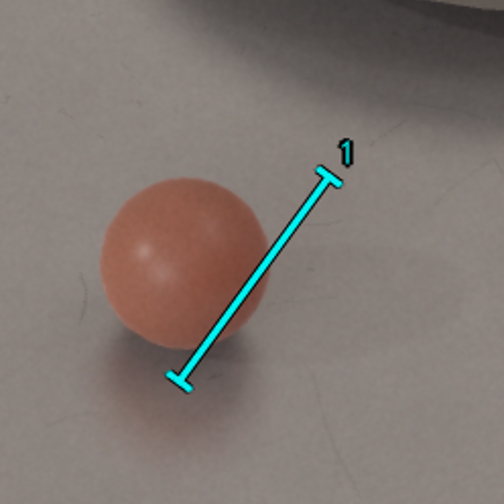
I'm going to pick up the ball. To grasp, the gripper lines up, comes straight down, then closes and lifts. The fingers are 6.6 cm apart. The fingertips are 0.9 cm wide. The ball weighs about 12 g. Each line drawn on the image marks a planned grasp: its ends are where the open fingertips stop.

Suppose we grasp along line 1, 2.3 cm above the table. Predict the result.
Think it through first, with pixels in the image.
Open fingertips: [179, 381] and [329, 176]
Way in: clear.
The fingers overlap it by 0.6 cm from their tips.
They meet a corner or a slope.
That's too steep for friction to hold.
Answer: It slips out as the fingers close.
